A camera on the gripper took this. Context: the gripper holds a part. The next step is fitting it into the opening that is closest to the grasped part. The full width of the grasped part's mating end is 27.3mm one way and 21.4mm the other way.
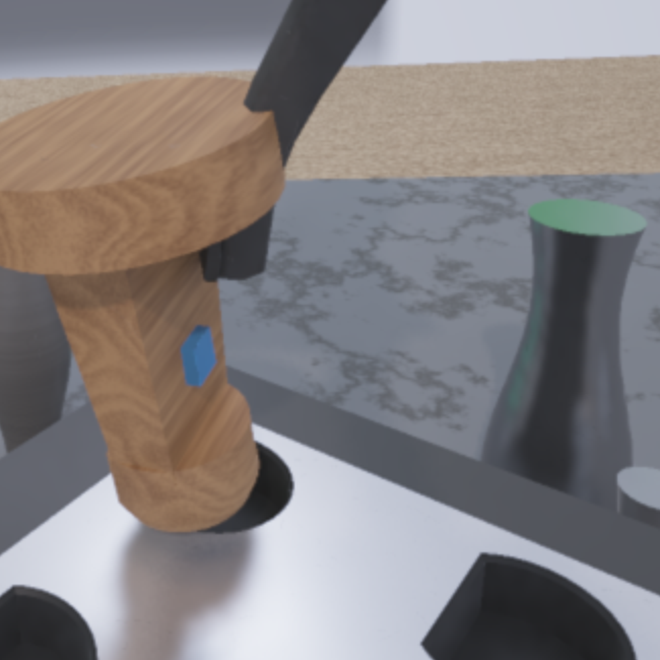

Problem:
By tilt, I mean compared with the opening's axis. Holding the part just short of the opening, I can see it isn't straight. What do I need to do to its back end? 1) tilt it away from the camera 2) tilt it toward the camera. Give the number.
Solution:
1
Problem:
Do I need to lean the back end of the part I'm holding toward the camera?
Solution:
No.
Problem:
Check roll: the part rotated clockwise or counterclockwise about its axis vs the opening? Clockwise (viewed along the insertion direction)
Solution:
Counterclockwise
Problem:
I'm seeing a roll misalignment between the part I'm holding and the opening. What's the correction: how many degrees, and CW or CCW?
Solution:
14.0° CW
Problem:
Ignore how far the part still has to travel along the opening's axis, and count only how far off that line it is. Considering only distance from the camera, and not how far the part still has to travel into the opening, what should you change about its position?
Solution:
Move it farther from the camera
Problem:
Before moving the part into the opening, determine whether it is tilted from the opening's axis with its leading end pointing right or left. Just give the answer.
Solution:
Right
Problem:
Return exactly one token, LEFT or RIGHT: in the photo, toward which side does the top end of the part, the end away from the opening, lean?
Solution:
LEFT
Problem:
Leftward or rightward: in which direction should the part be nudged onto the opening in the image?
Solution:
Rightward
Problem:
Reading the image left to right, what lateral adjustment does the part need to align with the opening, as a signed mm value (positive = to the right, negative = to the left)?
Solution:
+4.9 mm
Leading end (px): (186, 484)
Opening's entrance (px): (212, 477)
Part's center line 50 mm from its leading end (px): (134, 238)
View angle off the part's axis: 50.2°
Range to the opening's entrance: 17.4 cm
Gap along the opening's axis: 3.5 mm
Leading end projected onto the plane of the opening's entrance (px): (186, 500)
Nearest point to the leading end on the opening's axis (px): (212, 462)
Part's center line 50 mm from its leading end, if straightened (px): (178, 229)
